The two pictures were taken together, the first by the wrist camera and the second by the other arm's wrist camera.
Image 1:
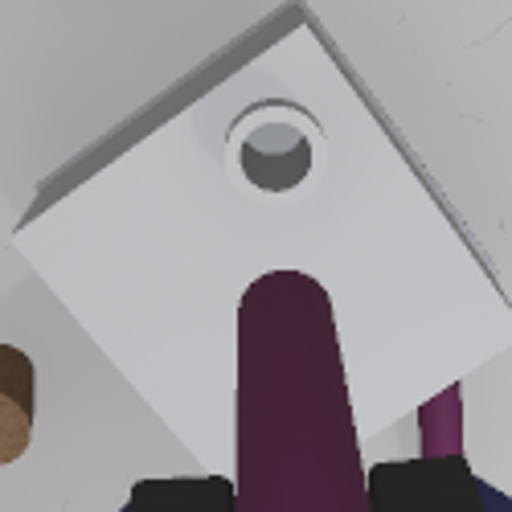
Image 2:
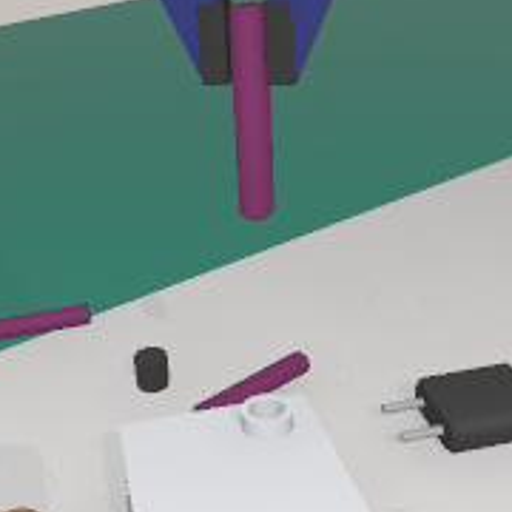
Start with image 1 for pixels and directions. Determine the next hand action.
It's lined up and straight, so guide it straight in.
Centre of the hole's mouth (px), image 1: (276,157)
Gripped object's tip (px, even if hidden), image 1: (284,309)
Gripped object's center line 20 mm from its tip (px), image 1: (291,382)
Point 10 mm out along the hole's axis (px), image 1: (277,171)
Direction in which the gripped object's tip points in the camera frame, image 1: [-0.03, -0.21, 0.98]
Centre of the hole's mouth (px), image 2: (266,408)
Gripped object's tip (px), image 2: (257,215)
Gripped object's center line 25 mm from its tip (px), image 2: (253,138)
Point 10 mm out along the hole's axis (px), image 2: (265,385)
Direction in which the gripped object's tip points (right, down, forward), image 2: [0.08, 0.87, 0.49]
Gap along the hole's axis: 75 mm
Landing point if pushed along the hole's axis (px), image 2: (265,407)
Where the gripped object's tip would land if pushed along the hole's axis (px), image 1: (273,153)
